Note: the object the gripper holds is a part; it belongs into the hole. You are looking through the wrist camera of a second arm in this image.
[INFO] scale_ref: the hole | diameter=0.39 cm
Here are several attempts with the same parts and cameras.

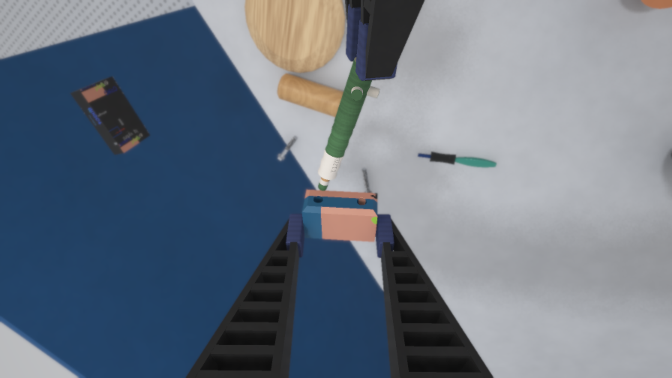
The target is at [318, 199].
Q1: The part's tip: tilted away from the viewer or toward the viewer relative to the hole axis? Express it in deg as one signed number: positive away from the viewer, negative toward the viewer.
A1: -2
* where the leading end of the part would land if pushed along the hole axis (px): [322, 197]
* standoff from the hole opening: 5.4 mm

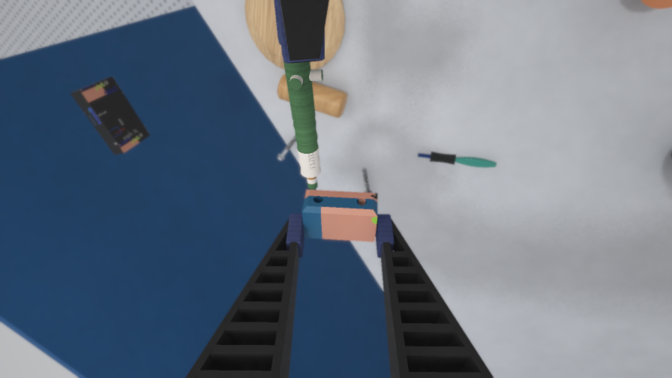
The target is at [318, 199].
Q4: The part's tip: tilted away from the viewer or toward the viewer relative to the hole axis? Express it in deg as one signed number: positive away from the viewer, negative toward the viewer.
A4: -1
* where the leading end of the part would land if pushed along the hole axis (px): [314, 205]
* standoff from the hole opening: 10.6 mm

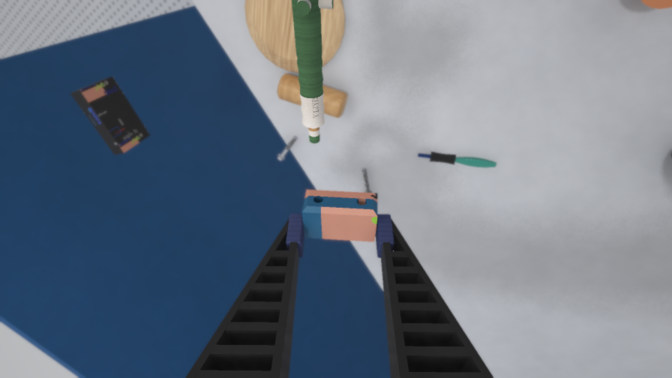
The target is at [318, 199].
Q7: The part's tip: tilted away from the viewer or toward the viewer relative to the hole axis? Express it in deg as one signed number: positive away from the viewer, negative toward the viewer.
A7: 0
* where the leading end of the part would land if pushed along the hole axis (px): [318, 199]
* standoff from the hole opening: 29.0 mm

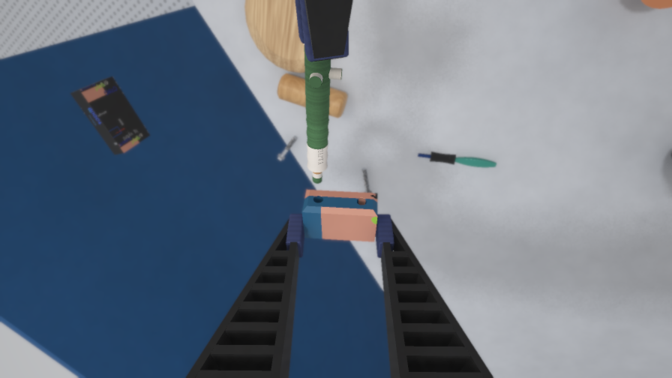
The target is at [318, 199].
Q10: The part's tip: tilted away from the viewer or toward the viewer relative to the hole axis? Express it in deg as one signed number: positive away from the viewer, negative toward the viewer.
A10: 2
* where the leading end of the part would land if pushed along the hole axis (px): [318, 201]
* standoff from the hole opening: 11.4 mm

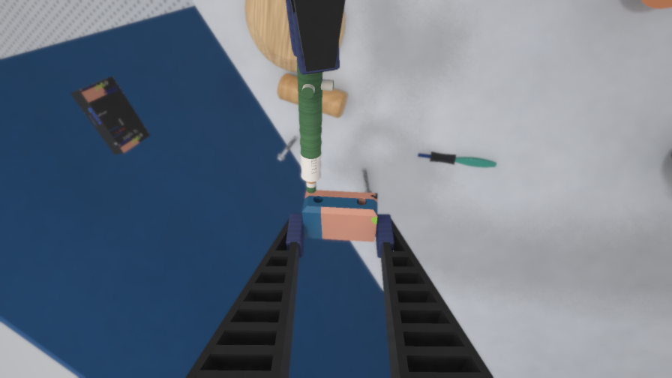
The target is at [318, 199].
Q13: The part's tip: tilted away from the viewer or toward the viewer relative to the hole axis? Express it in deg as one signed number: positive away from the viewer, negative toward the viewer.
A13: 0
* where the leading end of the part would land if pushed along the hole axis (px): [312, 203]
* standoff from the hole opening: 7.5 mm

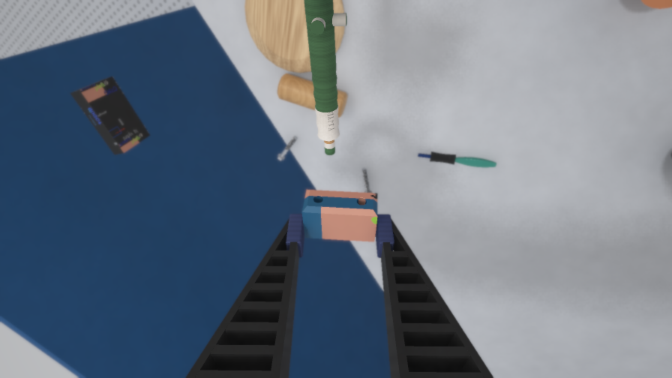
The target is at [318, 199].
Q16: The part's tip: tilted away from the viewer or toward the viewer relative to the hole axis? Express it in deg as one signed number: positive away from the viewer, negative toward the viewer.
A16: 0
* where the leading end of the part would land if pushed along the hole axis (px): [331, 201]
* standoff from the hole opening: 24.9 mm

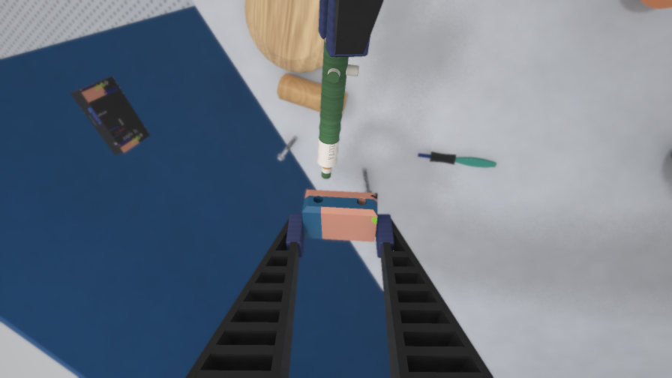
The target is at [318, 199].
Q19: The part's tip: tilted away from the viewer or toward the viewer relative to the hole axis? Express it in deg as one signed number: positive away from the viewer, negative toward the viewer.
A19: 1
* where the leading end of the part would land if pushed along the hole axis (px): [326, 195]
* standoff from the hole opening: 10.7 mm

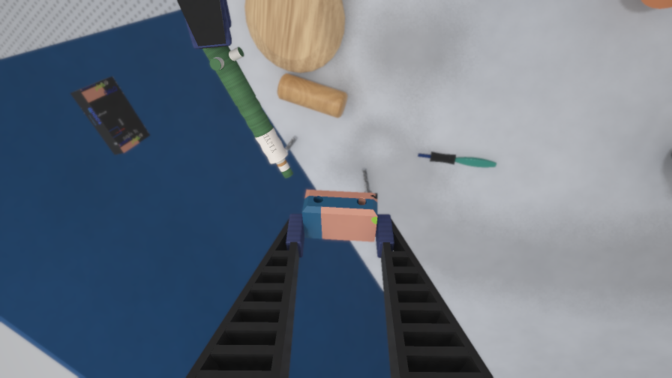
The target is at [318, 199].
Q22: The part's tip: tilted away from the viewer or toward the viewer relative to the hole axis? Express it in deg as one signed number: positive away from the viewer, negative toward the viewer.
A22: -19
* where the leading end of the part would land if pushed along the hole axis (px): [292, 203]
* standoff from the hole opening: 14.9 mm
